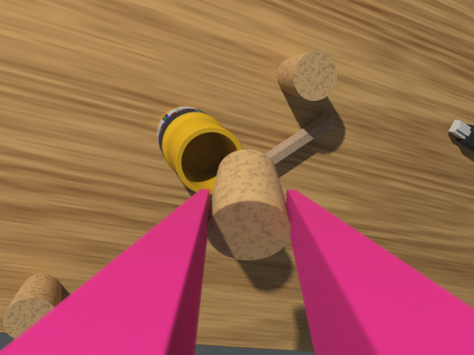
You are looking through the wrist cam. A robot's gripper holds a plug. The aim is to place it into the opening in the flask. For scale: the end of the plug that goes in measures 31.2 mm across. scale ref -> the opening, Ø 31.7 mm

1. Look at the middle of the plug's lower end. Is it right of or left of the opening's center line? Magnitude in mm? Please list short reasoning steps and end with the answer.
Leading end at (246, 173), opening at (210, 161)
Gap along the axis ≈ 30.9 mm
Pushed straight in, it lands at (229, 159)
Its miss has a component of 19.1 px right
Scale that way ≈ 1.81 px/mm
Offset = 19.1 / 1.81 = 10.6 mm
So: 10.6 mm right
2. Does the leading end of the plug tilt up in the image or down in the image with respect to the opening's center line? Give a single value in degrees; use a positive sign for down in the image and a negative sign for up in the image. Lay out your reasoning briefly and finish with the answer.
Leading end at (246, 173)
30 mm back along its center line: (248, 217)
If it were straight, that would be at (269, 192)
The difference has a component of 26.6 px down in the image
At about 2.34 px/mm, that's 26.6 / 2.34 = 11.4 mm
Its tail end leans asin(11.4 / 30) = 22° that way, so its leading end points up in the image
So: -22
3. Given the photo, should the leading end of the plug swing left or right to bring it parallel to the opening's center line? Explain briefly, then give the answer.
Leading end at (246, 173)
30 mm back along its center line: (248, 217)
If it were straight, that would be at (269, 192)
The difference has a component of 17.8 px left
At about 2.37 px/mm, that's 17.8 / 2.37 = 7.5 mm
Its tail end leans asin(7.5 / 30) = 14° that way, so its leading end points right
So: Left
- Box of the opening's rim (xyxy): [181, 132, 239, 189]
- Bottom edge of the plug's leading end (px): (246, 195)
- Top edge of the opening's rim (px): (210, 132)
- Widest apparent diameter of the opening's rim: 59 px
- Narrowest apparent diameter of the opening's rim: 56 px
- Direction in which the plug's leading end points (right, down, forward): [0.00, -0.61, 0.79]
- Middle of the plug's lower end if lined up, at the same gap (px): (224, 176)
